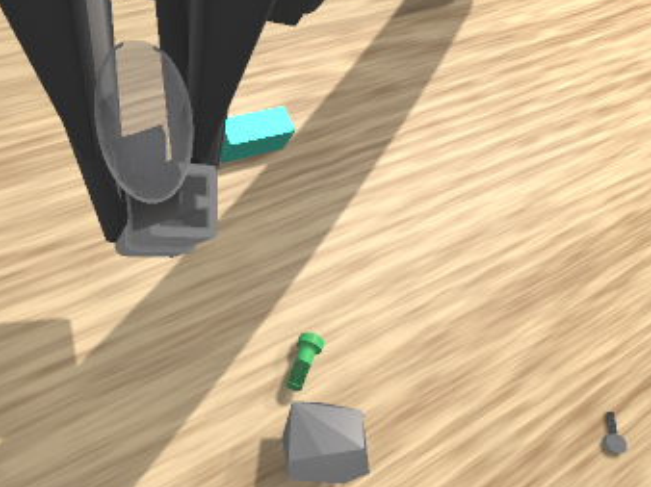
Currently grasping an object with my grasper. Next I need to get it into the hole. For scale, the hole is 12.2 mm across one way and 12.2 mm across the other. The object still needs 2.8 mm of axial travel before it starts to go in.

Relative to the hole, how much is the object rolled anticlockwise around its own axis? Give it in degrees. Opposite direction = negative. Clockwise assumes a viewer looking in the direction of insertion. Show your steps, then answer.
Across its tip, its midline runs from (126, 212) to (168, 198)
Matched to the hole, that would run from (125, 206) to (169, 204)
So it's rolled about 17° anticlockwise
=> 17
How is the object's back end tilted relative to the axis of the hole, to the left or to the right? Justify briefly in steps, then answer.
Tip at (147, 205)
30 mm back along its center line: (144, 125)
If it were straight, that would be at (195, 171)
The difference has a component of 47.4 px to the left
At about 5.42 px/mm, that's 47.4 / 5.42 = 8.7 mm
Its back end leans asin(8.7 / 30) = 17° that way, so its tip points to the right
=> Left
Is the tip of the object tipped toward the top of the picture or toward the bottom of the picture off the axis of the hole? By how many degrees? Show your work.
Tip at (147, 205)
30 mm back along its center line: (144, 125)
If it were straight, that would be at (195, 171)
The difference has a component of 44.7 px toward the top of the picture
At about 5.84 px/mm, that's 44.7 / 5.84 = 7.7 mm
Its back end leans asin(7.7 / 30) = 15° that way, so its tip points toward the bottom of the picture
=> Down, 15°
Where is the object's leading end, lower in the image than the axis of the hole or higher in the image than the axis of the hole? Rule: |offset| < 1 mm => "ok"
Lower
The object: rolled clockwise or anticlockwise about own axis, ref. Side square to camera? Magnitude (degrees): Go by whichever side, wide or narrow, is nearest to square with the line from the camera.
Anticlockwise, 18°
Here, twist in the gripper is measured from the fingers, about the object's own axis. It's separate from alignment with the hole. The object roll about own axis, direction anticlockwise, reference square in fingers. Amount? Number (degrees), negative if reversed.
18
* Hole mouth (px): (184, 200)
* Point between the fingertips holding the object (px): (144, 131)
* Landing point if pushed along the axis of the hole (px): (144, 207)
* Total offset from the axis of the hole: 10.3 mm
